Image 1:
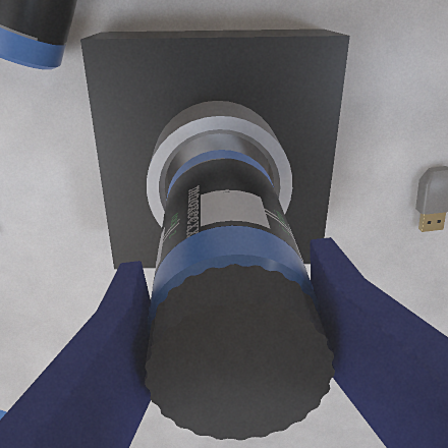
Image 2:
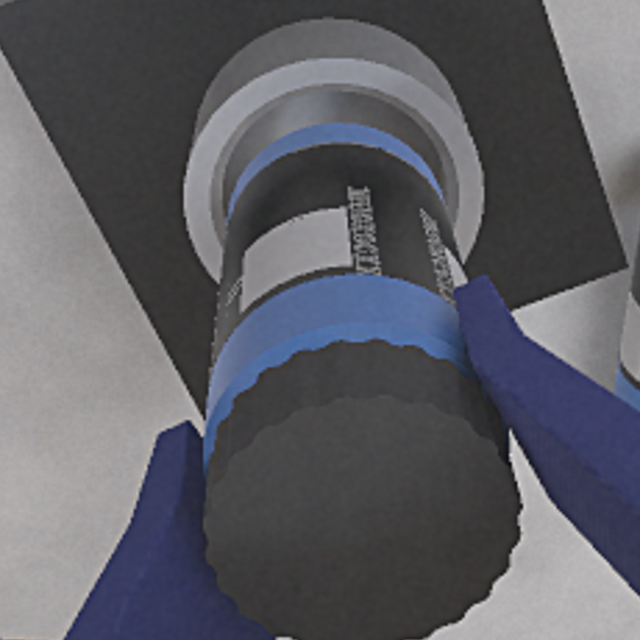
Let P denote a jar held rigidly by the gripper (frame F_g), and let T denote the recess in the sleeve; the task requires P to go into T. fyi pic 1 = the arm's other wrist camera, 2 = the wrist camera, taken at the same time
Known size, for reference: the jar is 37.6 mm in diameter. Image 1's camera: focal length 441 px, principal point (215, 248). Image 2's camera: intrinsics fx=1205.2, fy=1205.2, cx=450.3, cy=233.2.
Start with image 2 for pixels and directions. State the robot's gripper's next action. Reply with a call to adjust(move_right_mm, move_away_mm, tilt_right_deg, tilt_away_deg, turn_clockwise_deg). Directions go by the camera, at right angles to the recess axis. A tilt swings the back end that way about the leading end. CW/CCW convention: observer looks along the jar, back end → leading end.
adjust(0.1, 0.2, 0, 0, 0)
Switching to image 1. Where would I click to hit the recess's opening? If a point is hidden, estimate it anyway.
(219, 190)
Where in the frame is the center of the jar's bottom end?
(220, 200)
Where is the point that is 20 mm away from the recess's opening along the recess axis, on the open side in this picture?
(222, 213)
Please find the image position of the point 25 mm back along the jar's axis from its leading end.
(224, 232)
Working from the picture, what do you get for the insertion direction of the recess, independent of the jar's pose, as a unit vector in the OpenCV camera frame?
[-0.03, -0.49, 0.87]
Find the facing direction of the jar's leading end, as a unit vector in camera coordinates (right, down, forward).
[-0.03, -0.49, 0.87]
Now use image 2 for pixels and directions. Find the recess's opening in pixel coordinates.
(336, 202)
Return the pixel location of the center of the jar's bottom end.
(337, 220)
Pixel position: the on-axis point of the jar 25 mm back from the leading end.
(343, 287)
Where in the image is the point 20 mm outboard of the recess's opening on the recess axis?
(340, 250)
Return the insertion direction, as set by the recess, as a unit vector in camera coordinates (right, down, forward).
[-0.12, -0.42, 0.90]
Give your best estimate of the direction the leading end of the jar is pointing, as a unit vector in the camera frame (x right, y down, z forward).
[-0.12, -0.42, 0.90]
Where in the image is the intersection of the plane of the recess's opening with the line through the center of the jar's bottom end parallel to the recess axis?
(335, 201)
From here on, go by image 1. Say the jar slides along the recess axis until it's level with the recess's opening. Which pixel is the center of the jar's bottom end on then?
(219, 190)
